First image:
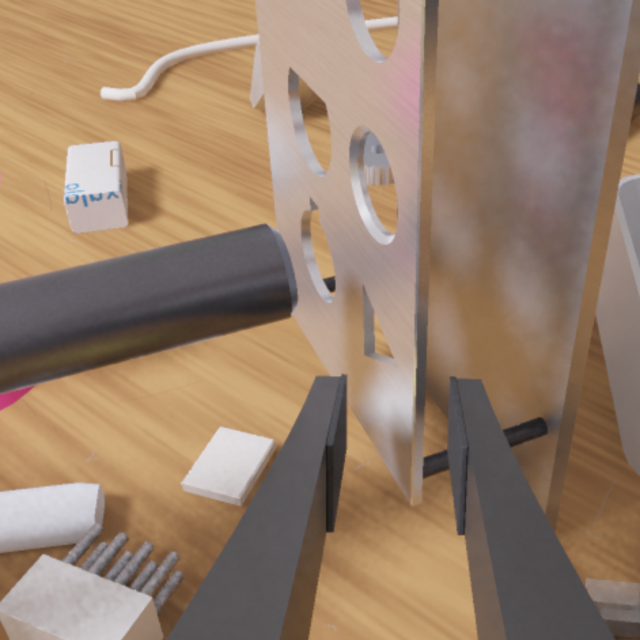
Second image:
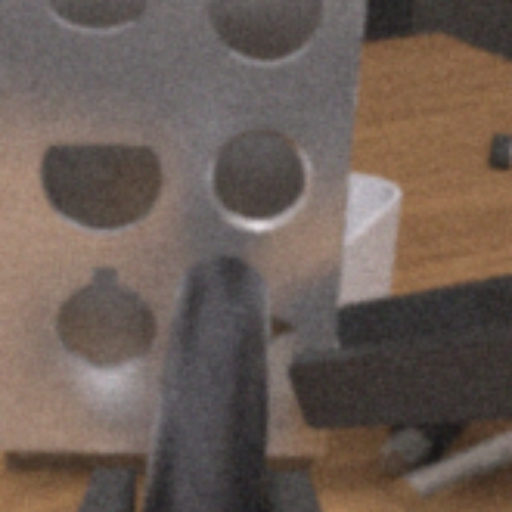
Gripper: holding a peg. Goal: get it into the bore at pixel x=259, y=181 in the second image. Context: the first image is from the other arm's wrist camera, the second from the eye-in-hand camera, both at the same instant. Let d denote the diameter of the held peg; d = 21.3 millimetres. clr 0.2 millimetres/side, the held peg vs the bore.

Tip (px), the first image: [285, 269]
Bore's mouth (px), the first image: [372, 186]
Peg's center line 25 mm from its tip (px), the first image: [170, 297]
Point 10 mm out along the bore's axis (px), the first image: [326, 196]
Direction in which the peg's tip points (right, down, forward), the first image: [0.92, -0.25, 0.29]
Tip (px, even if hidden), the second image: [223, 294]
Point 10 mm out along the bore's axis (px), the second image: [260, 197]
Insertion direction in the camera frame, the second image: [0.01, -0.53, 0.85]
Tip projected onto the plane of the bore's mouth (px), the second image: [222, 261]
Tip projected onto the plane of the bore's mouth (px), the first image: [359, 250]
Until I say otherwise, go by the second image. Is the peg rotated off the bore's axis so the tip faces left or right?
Right
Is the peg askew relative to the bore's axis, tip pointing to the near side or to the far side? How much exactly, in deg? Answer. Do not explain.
1.2 degrees to the near side
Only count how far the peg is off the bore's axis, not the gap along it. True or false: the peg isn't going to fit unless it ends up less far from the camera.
True
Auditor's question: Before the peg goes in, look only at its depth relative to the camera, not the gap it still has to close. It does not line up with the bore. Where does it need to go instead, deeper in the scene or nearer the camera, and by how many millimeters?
Nearer the camera, 19.7 mm
